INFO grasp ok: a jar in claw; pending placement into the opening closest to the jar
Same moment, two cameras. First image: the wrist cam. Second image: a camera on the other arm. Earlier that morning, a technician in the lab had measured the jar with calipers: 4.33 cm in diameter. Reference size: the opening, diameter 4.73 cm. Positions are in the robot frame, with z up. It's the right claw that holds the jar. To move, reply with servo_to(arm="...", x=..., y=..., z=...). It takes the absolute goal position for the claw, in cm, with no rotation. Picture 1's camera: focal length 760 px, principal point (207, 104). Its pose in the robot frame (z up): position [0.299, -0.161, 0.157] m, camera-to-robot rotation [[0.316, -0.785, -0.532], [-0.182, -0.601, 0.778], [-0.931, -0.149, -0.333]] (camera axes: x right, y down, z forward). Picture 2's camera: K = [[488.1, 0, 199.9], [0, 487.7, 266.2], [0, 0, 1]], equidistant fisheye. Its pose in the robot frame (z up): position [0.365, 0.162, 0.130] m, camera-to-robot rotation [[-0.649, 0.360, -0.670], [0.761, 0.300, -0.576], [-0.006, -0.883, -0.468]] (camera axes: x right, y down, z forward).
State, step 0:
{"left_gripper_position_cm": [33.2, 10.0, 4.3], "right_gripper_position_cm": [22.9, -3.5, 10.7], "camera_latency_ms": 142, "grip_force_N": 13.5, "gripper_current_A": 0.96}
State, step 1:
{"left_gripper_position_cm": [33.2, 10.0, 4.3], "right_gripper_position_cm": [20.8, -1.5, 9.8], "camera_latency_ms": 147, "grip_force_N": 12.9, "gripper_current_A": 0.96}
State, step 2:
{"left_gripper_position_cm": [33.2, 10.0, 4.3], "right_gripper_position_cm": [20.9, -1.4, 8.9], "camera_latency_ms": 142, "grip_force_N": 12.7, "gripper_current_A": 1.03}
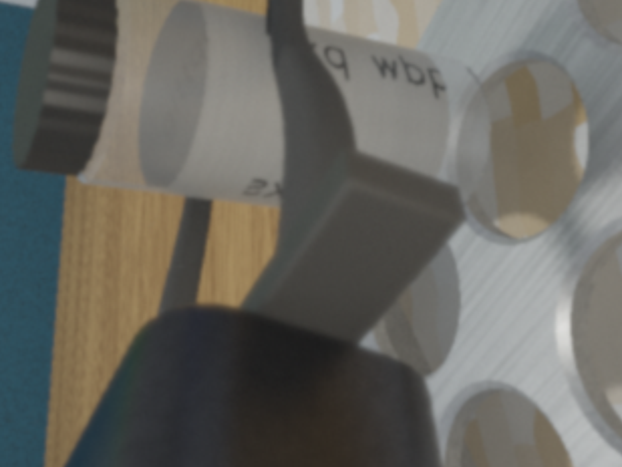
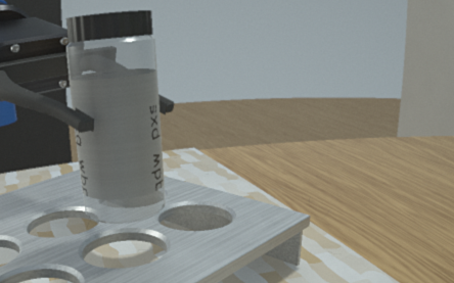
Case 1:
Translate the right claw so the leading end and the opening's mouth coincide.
servo_to(arm="right", x=21.2, y=-1.5, z=6.8)
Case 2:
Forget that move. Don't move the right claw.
servo_to(arm="right", x=20.9, y=-1.4, z=8.9)
